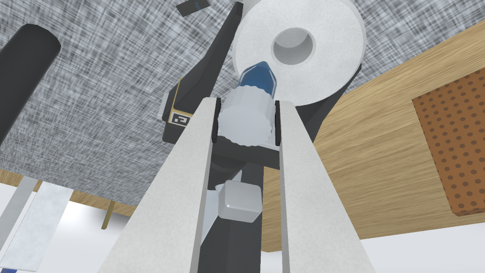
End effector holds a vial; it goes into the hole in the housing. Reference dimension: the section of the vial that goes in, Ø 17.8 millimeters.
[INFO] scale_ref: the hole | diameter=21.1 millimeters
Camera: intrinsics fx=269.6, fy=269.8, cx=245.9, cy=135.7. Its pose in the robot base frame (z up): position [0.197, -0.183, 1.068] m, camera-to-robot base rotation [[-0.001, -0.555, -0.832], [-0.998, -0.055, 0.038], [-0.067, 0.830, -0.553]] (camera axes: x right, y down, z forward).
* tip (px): (263, 64)
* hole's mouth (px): (293, 49)
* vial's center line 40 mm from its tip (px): (247, 115)
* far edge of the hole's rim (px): (293, 66)
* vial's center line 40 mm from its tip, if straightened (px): (264, 118)
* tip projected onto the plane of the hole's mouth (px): (263, 53)

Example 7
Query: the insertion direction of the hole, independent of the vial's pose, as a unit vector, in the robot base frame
[-0.16, 0.03, -0.99]

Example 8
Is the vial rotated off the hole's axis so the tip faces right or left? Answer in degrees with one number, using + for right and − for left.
9.8

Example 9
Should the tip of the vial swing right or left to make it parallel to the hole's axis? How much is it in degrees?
left, 9.8 deg

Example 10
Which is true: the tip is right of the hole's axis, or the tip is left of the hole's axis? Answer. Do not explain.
left

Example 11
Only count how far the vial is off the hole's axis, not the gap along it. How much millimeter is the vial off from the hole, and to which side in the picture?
15.9 mm to the left

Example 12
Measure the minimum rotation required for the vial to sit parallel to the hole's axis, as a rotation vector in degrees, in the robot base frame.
[10, -1, -2]

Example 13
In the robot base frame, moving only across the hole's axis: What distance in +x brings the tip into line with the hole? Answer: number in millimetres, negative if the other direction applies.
2.8

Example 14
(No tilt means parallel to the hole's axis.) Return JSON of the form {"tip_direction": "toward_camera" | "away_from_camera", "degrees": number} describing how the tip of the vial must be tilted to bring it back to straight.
{"tip_direction": "toward_camera", "degrees": 2.8}

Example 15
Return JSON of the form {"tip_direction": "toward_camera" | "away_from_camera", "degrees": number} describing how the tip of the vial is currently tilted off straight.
{"tip_direction": "away_from_camera", "degrees": 2.8}
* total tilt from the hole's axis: 10.2 deg
